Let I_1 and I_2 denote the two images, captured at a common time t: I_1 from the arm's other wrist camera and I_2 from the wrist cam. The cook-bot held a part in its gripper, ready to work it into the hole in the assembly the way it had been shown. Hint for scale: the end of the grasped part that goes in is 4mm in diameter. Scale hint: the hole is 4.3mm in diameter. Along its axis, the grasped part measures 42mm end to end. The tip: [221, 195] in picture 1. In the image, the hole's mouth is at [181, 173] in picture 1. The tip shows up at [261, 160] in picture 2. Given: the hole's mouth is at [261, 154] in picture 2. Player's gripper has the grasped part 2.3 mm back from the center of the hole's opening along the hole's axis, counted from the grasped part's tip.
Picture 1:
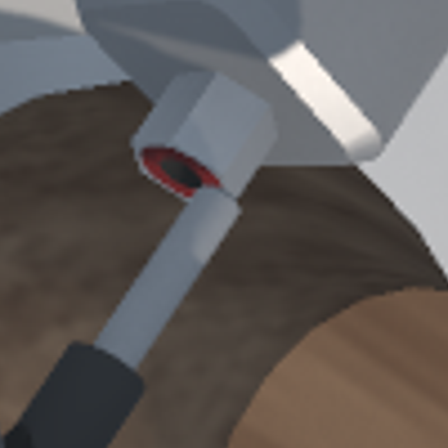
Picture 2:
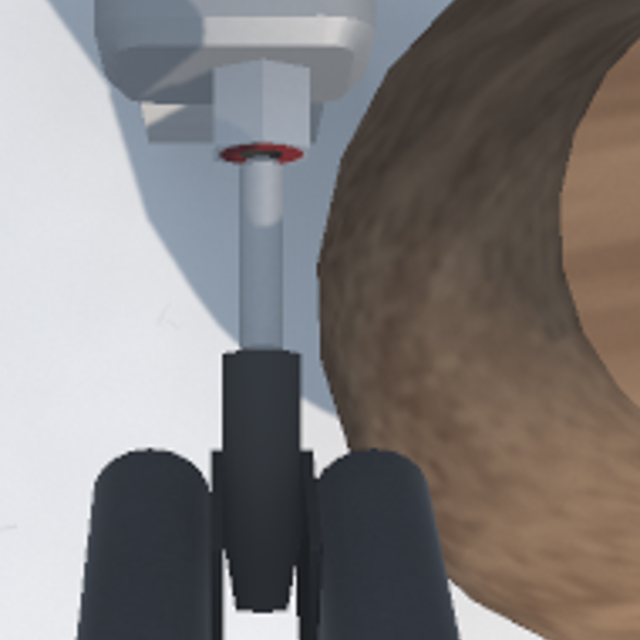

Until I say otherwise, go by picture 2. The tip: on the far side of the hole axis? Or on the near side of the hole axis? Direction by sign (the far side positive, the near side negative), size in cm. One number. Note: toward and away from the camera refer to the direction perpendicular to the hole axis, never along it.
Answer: -0.7
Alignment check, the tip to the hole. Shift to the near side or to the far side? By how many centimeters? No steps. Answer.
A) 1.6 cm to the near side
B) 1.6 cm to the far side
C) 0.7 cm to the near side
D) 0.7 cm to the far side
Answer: D
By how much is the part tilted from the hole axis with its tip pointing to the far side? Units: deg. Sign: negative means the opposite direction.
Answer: 0
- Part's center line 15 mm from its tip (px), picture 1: [126, 338]
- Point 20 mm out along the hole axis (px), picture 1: [58, 355]
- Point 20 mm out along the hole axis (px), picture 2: [261, 360]
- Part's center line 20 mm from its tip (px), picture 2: [261, 376]
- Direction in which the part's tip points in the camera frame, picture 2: [0.00, -1.00, 0.03]
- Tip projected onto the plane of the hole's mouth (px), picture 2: [261, 135]
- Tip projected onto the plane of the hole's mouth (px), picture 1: [236, 174]
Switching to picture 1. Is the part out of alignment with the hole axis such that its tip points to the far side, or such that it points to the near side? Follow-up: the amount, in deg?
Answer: 0°
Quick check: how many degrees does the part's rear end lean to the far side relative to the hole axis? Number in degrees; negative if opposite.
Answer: 0
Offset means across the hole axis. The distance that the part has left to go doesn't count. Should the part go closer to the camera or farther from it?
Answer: Farther
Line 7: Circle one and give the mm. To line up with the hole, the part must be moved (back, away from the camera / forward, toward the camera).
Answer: Back, away from the camera, 6 mm
